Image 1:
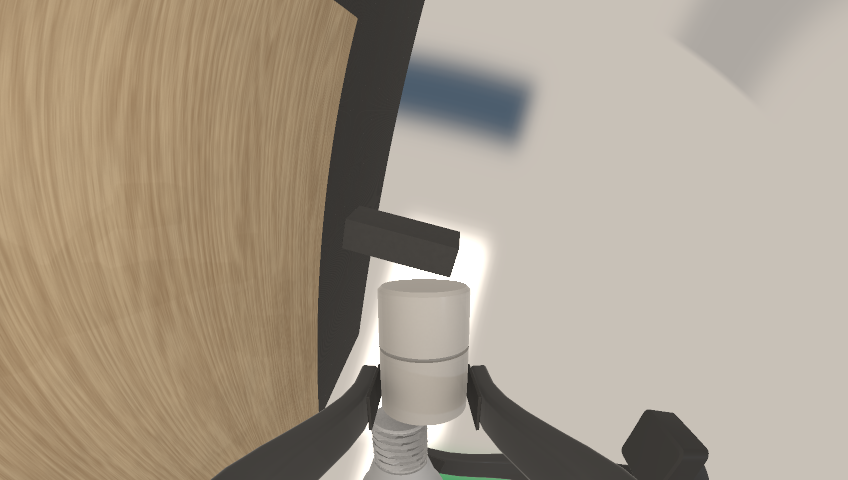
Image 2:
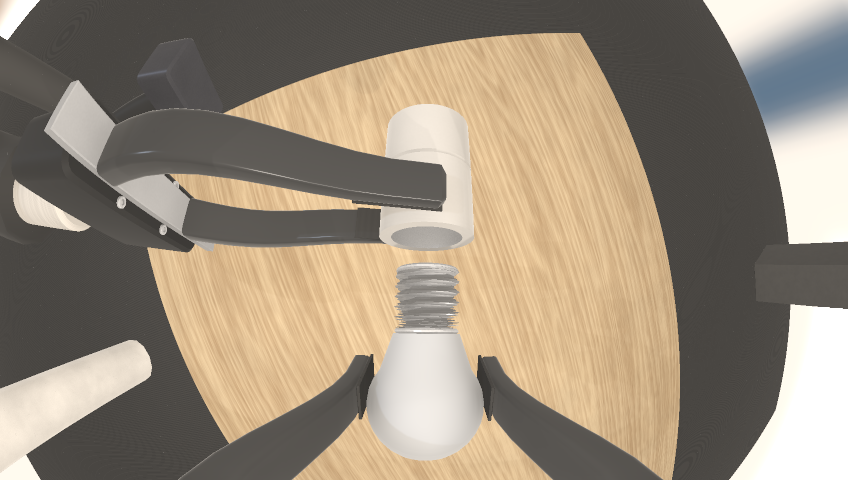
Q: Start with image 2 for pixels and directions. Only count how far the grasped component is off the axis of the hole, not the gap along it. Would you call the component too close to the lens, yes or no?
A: No
